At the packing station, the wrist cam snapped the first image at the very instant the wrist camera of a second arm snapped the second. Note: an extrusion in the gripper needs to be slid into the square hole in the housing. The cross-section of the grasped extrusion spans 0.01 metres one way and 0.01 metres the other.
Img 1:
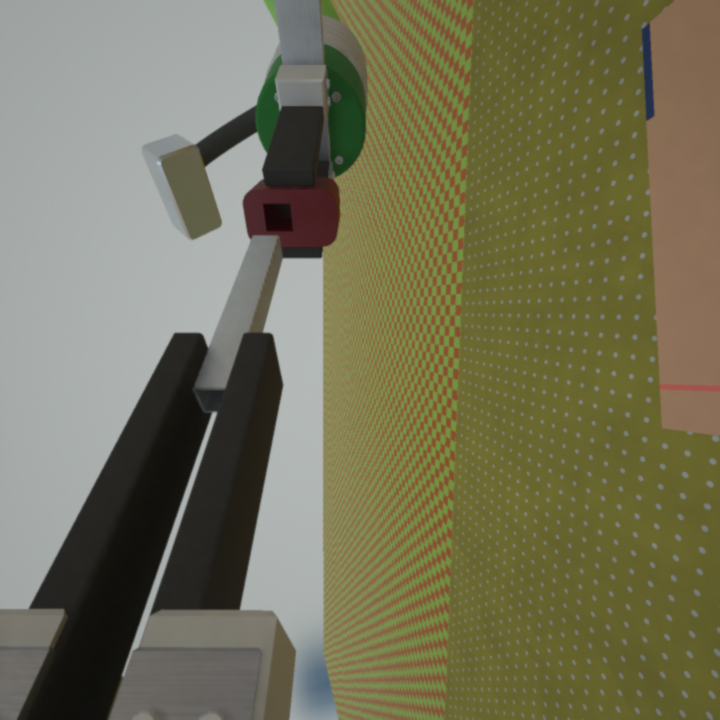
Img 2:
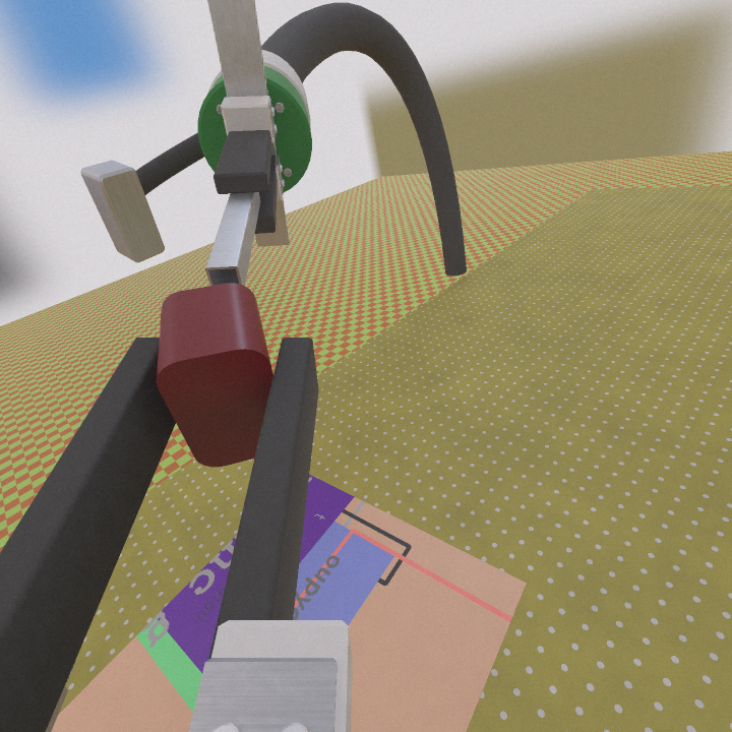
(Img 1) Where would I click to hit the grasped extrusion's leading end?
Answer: (267, 247)

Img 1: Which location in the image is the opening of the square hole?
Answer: (278, 217)

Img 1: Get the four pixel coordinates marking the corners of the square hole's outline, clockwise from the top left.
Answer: (262, 203), (290, 203), (293, 231), (266, 231)

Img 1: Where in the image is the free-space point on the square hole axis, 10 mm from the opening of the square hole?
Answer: (273, 224)

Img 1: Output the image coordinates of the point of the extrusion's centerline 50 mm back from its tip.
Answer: (237, 339)

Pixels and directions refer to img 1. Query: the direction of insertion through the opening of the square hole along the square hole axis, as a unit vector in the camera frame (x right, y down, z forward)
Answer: [0.01, -0.57, 0.82]

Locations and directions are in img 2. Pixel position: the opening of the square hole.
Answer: (215, 331)

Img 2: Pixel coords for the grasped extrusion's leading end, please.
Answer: (225, 280)

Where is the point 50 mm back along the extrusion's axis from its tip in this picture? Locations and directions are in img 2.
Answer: (242, 213)

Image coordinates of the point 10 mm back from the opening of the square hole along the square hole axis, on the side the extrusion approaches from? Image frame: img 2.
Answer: (213, 310)

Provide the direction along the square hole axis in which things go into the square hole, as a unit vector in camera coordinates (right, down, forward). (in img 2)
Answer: [0.31, 0.66, -0.68]

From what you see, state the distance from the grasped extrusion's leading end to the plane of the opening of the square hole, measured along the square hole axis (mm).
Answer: 25.4 mm

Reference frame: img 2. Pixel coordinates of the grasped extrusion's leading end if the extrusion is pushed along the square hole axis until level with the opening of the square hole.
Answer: (231, 328)

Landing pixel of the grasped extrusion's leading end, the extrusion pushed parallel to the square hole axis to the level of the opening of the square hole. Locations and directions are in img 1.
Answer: (279, 227)

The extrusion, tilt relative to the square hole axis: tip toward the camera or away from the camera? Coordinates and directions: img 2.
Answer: away

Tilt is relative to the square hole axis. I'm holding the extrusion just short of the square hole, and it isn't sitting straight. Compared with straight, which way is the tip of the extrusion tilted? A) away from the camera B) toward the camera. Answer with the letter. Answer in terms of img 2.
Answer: A

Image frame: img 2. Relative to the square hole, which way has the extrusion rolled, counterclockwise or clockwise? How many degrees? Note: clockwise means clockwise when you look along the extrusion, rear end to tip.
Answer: 0.0°

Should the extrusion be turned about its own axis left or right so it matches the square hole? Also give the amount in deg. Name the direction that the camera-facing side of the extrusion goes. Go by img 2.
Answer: 0.0°

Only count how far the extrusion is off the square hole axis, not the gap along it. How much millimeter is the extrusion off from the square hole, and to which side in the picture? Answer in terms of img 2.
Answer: 4.2 mm to the right

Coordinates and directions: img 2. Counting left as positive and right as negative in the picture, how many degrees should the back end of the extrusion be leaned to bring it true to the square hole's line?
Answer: 11.5°

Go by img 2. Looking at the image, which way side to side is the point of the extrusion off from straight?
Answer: Left

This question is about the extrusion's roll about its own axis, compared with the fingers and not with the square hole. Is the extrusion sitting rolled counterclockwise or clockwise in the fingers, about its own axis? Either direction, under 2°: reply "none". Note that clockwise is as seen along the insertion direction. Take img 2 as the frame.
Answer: none

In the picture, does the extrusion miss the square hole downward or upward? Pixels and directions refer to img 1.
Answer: It misses downward in the picture.
